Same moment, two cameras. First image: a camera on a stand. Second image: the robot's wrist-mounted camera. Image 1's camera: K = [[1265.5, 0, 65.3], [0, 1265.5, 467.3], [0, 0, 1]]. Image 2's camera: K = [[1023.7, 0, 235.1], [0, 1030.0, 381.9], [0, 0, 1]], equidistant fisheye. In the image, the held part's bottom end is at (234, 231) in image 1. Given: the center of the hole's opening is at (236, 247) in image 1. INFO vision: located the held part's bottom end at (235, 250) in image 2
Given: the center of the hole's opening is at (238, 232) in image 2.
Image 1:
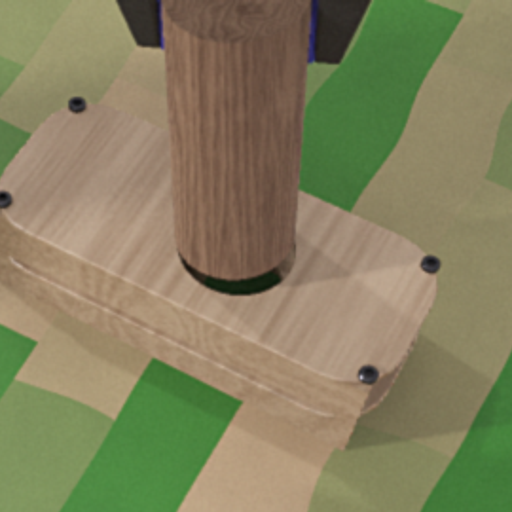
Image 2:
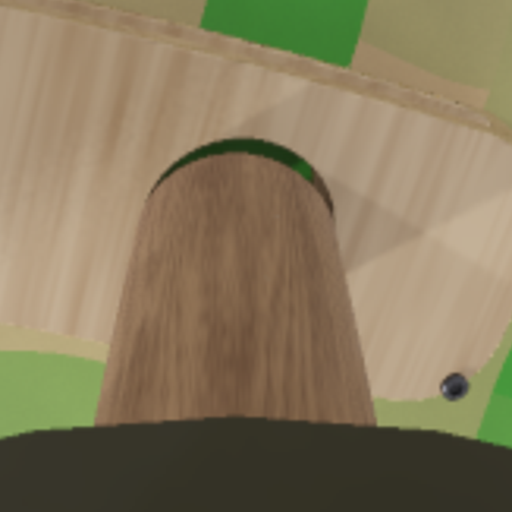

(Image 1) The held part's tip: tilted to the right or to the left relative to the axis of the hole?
right

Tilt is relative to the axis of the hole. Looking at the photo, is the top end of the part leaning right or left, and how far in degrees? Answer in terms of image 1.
Left, 7°

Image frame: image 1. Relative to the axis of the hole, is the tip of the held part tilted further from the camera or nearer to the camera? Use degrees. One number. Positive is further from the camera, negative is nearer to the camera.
0
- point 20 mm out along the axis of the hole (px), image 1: (247, 197)
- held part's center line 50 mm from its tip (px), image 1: (235, 86)
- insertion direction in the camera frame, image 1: [-0.01, 0.47, 0.89]
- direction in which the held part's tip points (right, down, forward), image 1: [0.11, 0.49, 0.87]
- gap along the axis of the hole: 0.006 m
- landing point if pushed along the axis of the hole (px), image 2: (230, 234)
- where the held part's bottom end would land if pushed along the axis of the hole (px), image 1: (231, 246)

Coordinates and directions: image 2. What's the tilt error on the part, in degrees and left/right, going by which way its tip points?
7° right

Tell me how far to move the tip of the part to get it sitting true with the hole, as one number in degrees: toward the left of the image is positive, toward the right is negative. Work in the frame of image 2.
7°
